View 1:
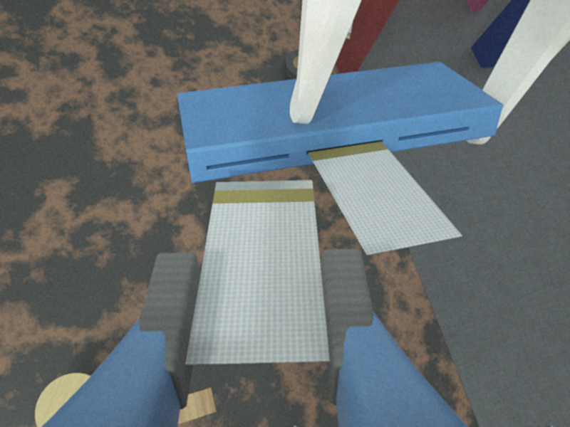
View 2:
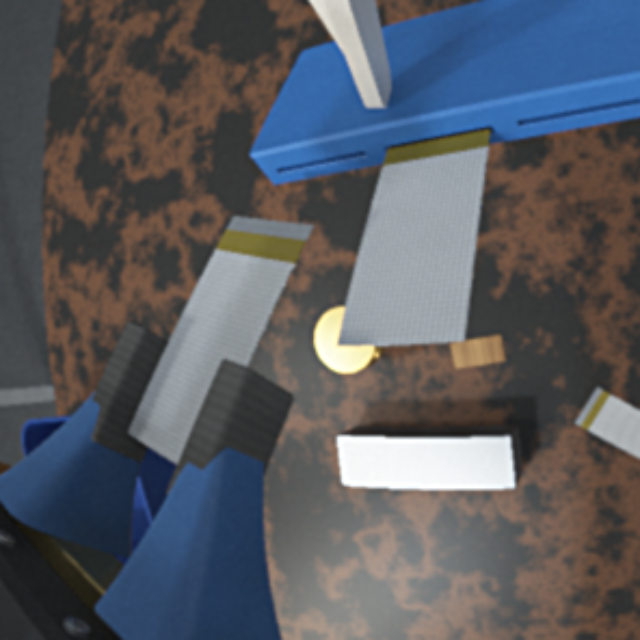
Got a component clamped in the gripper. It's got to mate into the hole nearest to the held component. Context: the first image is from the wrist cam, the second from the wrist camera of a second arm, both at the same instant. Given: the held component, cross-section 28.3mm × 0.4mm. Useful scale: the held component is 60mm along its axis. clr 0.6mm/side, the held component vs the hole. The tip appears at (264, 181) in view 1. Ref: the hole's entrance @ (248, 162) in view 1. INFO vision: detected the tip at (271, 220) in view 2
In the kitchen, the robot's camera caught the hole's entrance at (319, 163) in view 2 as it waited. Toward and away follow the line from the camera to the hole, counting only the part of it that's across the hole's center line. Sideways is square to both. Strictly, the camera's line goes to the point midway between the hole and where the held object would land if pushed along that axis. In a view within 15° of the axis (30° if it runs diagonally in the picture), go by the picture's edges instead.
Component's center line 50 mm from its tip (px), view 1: (259, 321)
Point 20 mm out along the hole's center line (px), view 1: (260, 193)
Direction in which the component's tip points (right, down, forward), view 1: [-0.02, -0.64, 0.77]
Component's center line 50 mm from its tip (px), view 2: (178, 414)
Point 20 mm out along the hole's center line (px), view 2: (298, 220)
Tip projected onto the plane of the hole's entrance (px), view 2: (303, 140)
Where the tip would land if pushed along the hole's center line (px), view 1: (247, 139)
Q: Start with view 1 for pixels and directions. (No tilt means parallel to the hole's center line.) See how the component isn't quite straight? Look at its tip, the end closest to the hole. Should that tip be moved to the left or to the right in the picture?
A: Left
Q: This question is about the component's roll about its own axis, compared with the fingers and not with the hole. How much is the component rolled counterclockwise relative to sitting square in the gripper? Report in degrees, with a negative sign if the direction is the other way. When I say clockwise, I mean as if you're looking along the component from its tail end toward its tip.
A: 0.0
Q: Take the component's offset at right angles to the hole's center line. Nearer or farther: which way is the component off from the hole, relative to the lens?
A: Nearer
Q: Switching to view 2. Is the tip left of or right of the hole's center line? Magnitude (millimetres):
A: Left, 6.3 mm
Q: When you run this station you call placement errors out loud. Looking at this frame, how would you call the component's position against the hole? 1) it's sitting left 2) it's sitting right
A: 1
